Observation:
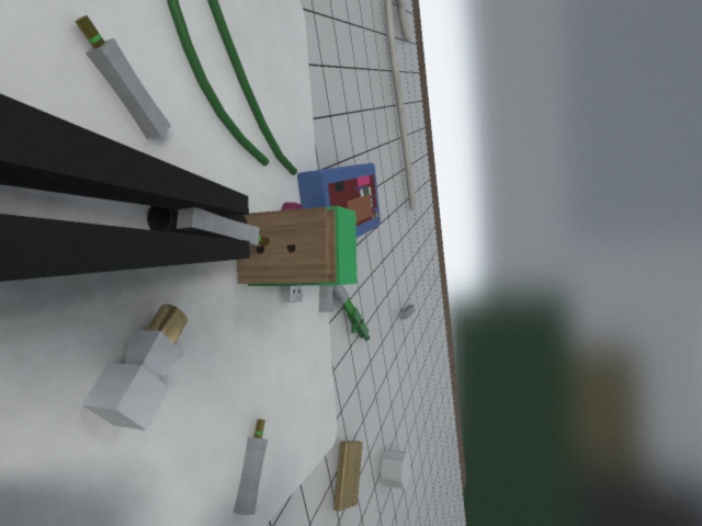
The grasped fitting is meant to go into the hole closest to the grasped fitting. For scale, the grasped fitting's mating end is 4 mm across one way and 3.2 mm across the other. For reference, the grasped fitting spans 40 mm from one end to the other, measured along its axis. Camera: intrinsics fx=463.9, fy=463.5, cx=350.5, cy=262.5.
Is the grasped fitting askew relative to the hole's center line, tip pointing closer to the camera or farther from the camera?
closer
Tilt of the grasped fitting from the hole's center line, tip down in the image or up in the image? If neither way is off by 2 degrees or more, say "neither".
down
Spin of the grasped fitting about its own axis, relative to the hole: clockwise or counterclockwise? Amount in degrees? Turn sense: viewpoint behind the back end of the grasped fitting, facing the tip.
Hard to tell from this view: somewhere between 7.0 degrees clockwise and 24.0 degrees counterclockwise. A closer look or another angle would help.
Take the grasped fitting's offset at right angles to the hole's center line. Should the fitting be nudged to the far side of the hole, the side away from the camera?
No
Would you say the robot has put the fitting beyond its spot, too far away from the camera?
Yes
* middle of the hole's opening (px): (291, 247)
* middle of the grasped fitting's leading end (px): (265, 241)
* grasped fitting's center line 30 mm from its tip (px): (207, 224)
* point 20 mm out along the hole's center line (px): (265, 245)
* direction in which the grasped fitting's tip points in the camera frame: [0.50, 0.15, 0.85]
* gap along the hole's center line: 16.6 mm
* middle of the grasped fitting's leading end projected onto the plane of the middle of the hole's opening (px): (287, 243)
